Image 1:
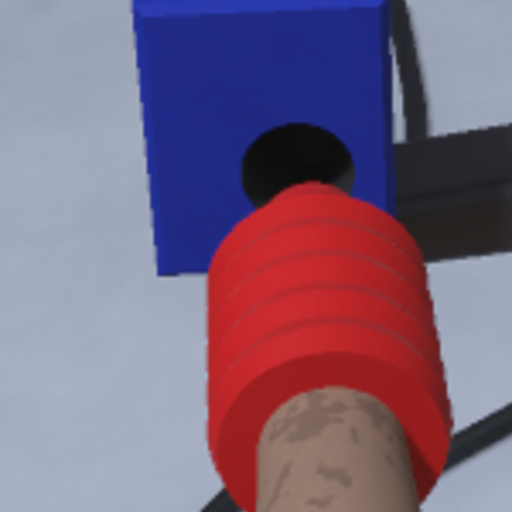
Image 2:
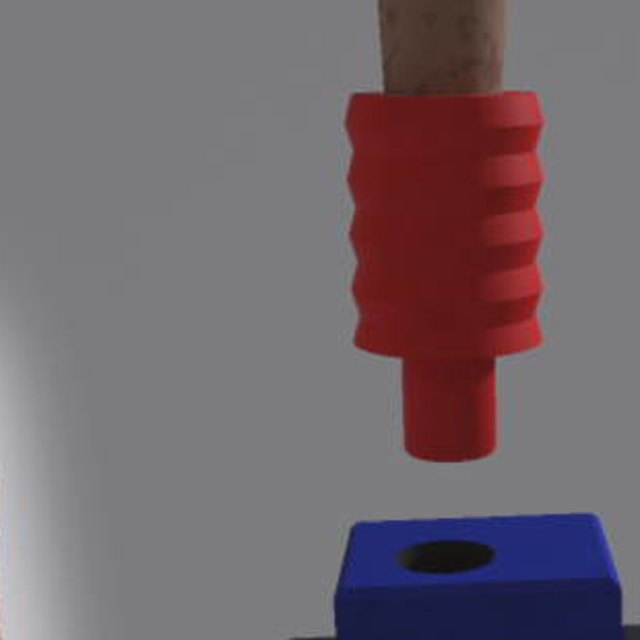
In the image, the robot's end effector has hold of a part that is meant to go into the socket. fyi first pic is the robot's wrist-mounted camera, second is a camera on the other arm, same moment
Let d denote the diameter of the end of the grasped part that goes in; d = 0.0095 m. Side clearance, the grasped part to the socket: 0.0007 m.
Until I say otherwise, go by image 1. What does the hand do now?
Shift the part 1.1 mm to the left and 1.1 mm further from the camera. Then push it straight in.
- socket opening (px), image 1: (297, 174)
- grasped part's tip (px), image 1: (311, 227)
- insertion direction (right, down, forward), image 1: [-0.03, -0.52, 0.85]
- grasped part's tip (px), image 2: (450, 449)
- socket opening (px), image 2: (445, 556)
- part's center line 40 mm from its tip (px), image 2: (442, 37)
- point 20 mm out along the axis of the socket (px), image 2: (436, 370)
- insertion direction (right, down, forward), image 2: [0.03, 0.95, 0.30]
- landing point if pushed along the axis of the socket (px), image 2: (454, 559)
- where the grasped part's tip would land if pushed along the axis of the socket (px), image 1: (309, 163)
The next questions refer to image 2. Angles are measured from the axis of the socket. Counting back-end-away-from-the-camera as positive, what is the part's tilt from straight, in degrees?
-2 degrees
